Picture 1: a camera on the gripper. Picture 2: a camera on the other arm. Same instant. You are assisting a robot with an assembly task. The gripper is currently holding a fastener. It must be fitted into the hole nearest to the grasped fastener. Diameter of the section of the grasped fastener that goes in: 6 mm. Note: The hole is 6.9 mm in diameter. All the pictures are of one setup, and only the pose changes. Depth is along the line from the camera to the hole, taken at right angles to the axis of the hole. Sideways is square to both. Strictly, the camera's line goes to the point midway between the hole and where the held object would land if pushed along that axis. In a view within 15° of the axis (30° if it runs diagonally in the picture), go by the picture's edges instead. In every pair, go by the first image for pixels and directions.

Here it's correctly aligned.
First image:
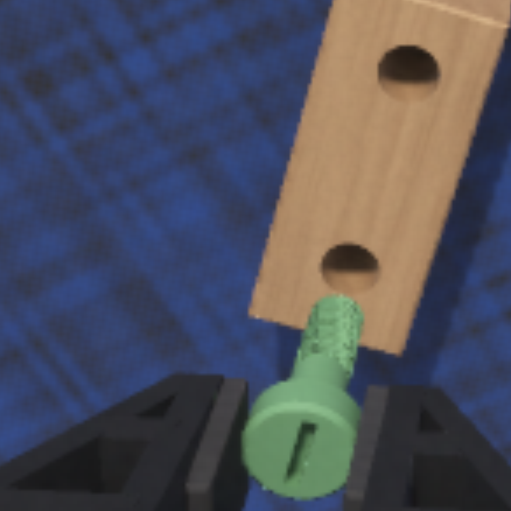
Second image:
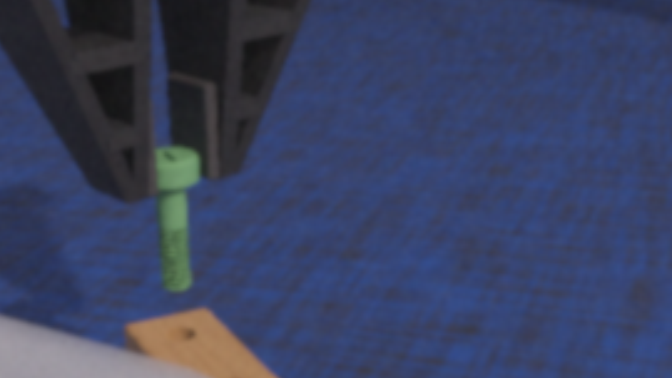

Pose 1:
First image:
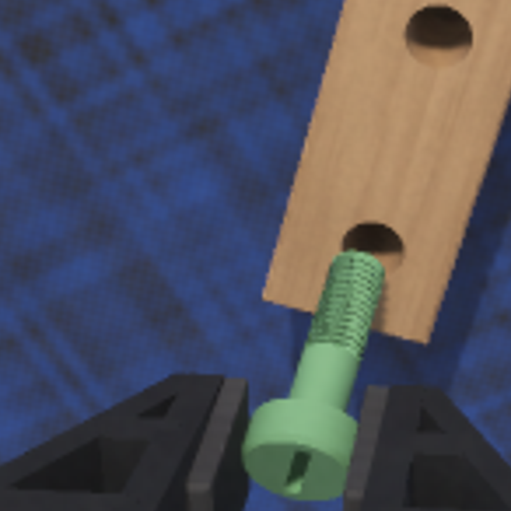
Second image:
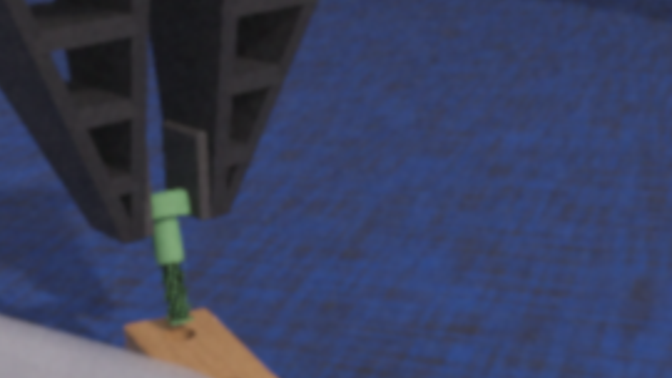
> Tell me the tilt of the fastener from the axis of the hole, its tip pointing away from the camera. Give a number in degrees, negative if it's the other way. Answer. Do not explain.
-22
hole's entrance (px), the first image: [372, 250]
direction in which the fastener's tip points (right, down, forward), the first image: [0.10, -0.73, 0.68]

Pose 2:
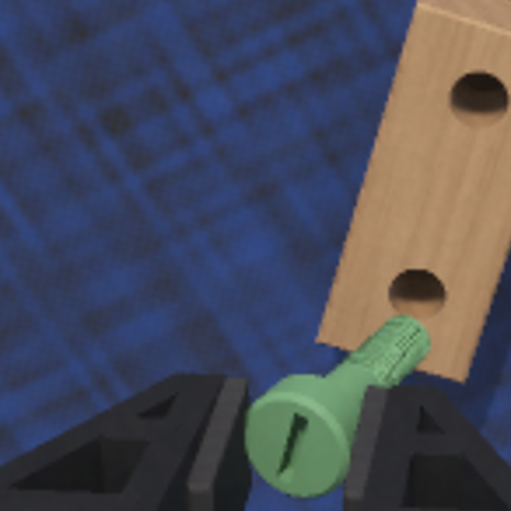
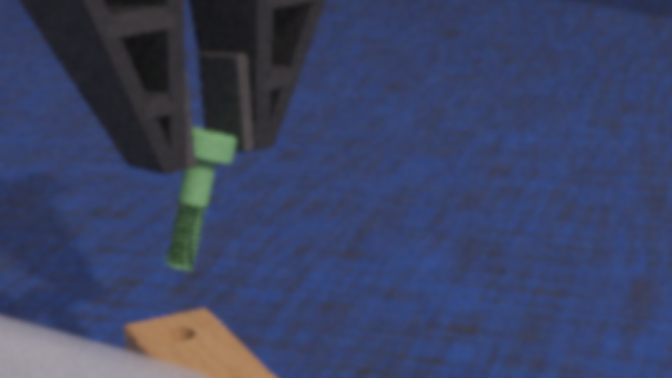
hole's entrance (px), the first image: [417, 294]
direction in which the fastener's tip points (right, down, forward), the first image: [0.28, -0.32, 0.90]

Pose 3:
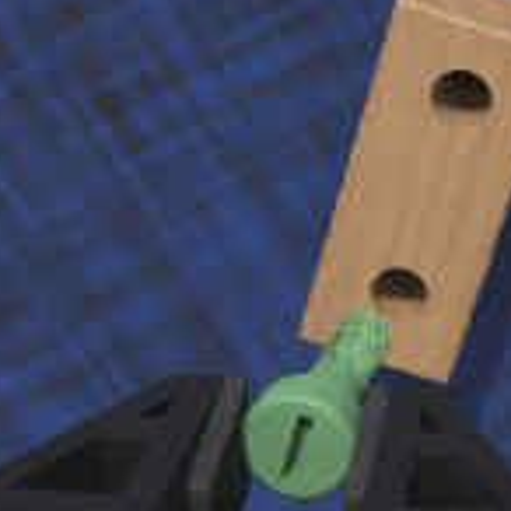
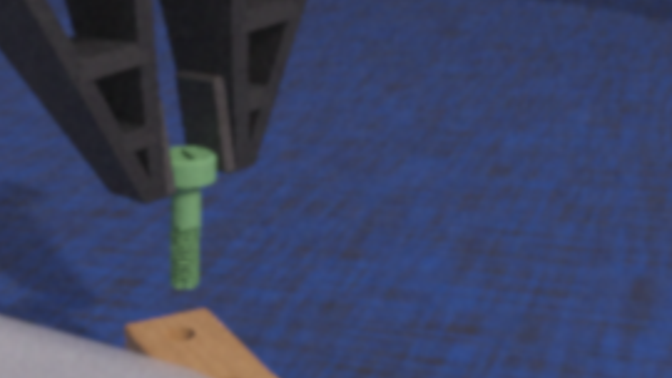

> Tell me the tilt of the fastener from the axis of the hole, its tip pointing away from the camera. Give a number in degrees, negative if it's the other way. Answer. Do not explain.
1
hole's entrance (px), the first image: [399, 294]
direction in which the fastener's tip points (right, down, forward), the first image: [0.09, -0.35, 0.93]
